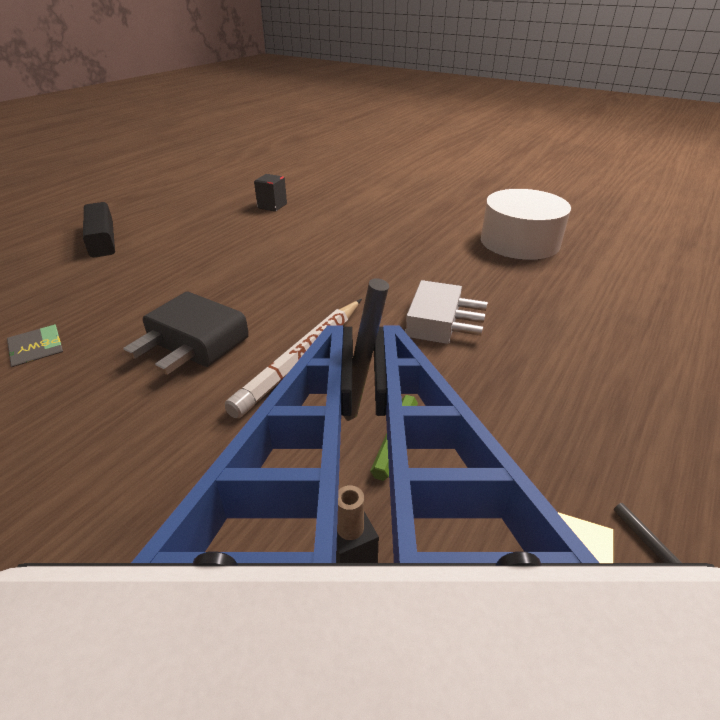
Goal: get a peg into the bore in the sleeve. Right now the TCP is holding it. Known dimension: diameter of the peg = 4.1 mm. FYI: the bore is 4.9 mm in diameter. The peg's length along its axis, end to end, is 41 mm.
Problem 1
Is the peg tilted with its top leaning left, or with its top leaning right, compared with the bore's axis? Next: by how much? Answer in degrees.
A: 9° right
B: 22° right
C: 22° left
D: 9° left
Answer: A
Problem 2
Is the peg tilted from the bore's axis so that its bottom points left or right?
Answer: Left
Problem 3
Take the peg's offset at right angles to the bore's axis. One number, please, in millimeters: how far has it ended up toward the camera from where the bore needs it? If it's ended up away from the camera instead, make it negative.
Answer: -2.5 mm
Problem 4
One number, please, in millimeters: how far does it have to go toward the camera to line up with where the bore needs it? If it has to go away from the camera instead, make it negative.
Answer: +2.5 mm
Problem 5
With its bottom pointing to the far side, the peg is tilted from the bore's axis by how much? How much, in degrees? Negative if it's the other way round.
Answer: 4
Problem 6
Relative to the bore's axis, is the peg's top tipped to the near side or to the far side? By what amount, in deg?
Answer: Near side, 4°
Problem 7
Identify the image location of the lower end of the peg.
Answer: (348, 418)
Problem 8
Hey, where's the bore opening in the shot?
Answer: (349, 497)
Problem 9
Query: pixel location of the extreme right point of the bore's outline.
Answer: (358, 497)
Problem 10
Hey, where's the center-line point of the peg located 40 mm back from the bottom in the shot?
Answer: (377, 289)
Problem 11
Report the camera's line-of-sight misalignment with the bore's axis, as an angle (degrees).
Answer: 36°
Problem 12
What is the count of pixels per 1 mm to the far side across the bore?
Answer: 2.9
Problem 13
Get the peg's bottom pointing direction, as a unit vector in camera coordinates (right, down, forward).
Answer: [-0.16, 0.73, 0.67]
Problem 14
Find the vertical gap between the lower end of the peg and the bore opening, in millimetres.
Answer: 29.0 mm
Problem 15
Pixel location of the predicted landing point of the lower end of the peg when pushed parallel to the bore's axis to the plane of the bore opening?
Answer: (349, 490)
